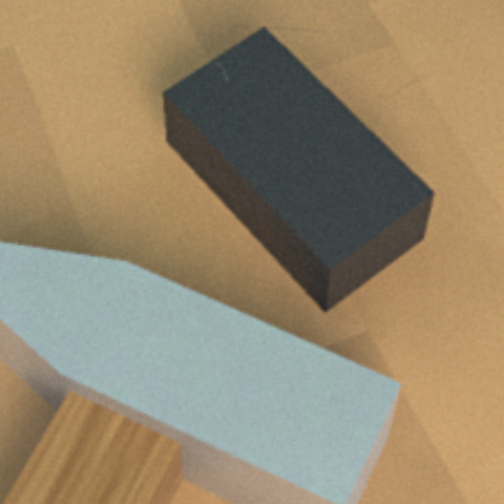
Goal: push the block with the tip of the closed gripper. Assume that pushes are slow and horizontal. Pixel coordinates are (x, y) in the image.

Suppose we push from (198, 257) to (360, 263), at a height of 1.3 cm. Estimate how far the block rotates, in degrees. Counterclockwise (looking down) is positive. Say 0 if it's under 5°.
17
